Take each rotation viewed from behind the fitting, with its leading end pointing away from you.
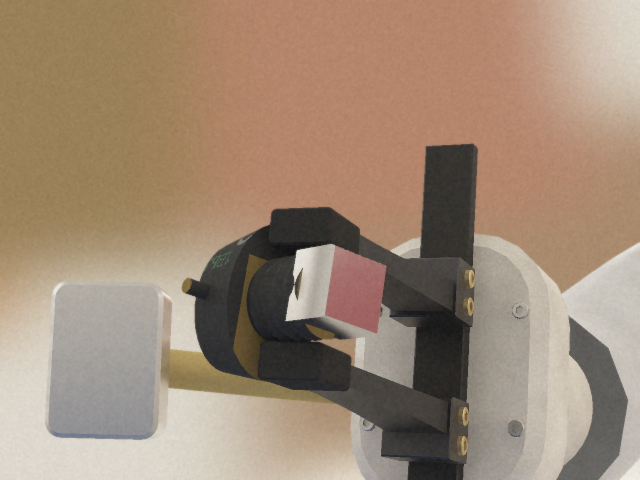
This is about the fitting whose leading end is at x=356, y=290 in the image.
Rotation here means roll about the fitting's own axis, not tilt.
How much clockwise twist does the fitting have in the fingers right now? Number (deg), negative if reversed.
-6

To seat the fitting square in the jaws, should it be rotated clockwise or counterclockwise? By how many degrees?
6° clockwise

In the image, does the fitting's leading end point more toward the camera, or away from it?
Toward
